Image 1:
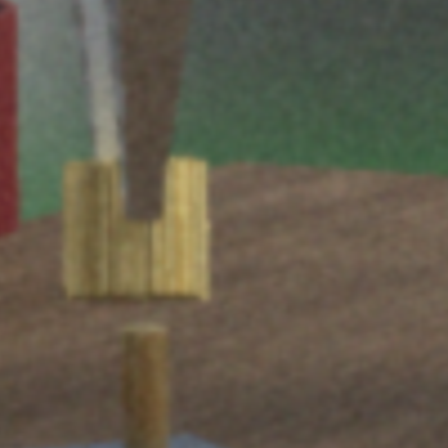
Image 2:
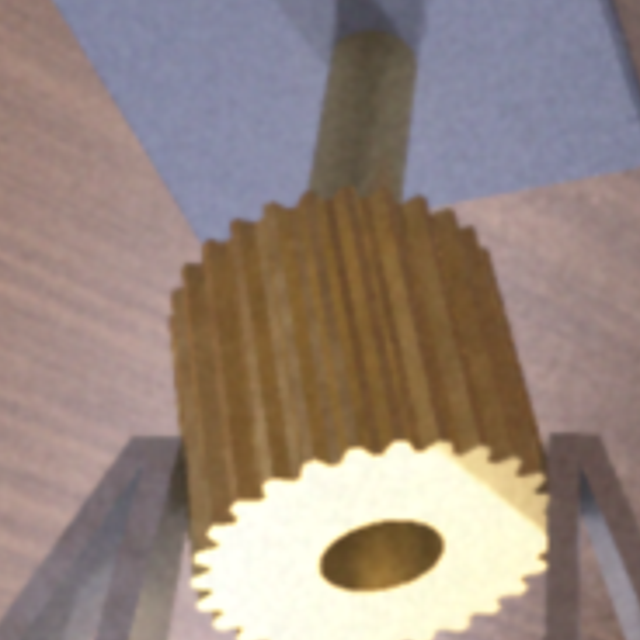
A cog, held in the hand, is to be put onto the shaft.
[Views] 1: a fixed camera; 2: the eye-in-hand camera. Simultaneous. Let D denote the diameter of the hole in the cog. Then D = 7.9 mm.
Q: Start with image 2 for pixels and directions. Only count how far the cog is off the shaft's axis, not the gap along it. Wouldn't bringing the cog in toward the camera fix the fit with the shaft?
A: No
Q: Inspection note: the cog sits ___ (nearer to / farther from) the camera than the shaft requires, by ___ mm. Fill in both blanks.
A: Nearer to, 1.2 mm
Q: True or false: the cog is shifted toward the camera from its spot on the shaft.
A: True
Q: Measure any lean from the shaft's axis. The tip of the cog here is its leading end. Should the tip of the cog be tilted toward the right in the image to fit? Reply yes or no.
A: yes
